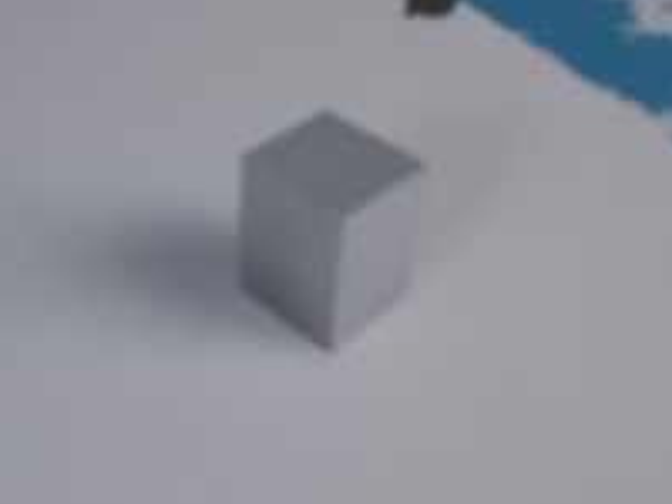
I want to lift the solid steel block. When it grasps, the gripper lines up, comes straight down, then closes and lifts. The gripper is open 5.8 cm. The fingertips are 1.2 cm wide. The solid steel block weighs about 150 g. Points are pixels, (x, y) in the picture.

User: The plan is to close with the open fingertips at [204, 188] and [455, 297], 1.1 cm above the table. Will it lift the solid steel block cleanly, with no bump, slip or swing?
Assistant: Yes
